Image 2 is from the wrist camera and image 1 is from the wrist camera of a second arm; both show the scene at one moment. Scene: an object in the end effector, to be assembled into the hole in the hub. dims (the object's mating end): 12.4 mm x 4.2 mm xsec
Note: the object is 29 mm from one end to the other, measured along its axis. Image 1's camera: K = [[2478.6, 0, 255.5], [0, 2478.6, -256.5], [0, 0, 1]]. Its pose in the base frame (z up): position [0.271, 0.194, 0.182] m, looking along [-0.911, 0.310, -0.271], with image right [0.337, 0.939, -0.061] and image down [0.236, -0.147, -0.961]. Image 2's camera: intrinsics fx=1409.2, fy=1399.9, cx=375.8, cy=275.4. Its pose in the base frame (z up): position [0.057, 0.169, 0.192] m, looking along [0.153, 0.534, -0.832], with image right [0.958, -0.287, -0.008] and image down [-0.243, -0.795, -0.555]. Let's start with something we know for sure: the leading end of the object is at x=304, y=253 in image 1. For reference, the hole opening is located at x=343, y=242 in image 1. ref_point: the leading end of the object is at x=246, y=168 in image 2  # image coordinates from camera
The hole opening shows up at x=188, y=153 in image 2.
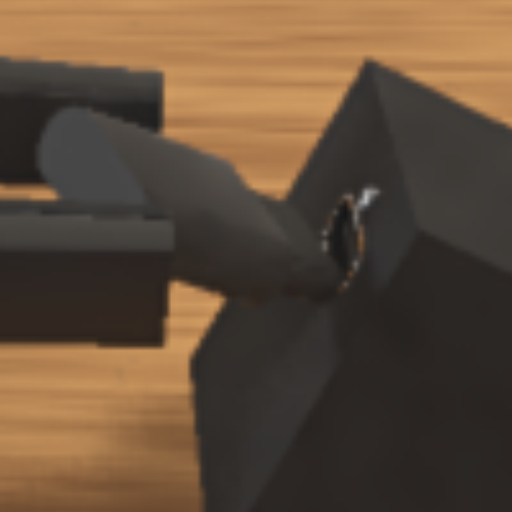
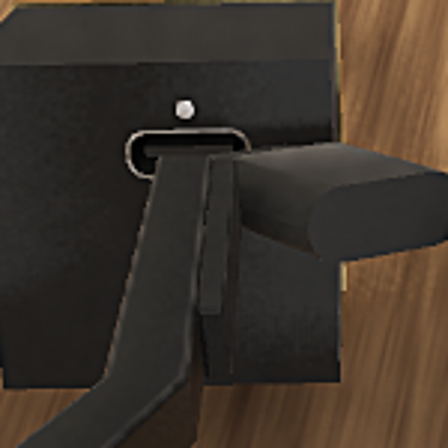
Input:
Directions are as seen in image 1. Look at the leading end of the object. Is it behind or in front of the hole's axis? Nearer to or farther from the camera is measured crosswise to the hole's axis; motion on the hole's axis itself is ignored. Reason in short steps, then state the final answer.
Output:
Image 1: tip at x=304, y=253, hole at x=343, y=242
Image 2: tip at x=246, y=168, hole at x=188, y=153
Let g be the gap along the axis, d the offset away from image 1's camera, and s the offset downward in image 1
s ≈ 2.6 mm
In image 1 it looks 3.0 mm out along the axis: 0.95 g + 0.31 d = 3.0
In image 2 it looks 6.4 mm across the axis (right is positive): -0.73 d + 0.68 s = 6.4
Solving: g = 5.2 mm, d = -6.3 mm
Answer: in front

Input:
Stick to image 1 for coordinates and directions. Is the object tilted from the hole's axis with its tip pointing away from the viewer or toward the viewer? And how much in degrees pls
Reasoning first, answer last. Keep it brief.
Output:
If it were straight, the object would be seen about 73° from end-on
It's seen about 41° from end-on
Its back end leans 73 - 41 = 32° toward the viewer, so its tip points away from the viewer
Answer: 32° away

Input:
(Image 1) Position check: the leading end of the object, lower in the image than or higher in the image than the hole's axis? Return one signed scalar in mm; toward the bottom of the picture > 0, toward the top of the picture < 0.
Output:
+2.6

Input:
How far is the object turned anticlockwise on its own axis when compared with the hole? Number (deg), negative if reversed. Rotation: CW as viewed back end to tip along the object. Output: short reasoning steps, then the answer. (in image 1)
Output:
Across its tip, its midline runs from x=290, y=270 to x=317, y=236
Matched to the hole, that would run from x=291, y=270 to x=317, y=236
So it's rolled about 1° clockwise
Answer: -1
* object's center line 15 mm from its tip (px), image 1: x=200, y=218
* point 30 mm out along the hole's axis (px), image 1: x=72, y=114
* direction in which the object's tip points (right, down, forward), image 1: [0.64, 0.35, 0.68]
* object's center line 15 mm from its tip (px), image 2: x=313, y=190
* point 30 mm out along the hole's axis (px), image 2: x=153, y=258
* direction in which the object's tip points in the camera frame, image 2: [-0.52, -0.21, 0.83]
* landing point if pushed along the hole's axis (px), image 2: x=249, y=152
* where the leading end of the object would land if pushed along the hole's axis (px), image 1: x=351, y=275
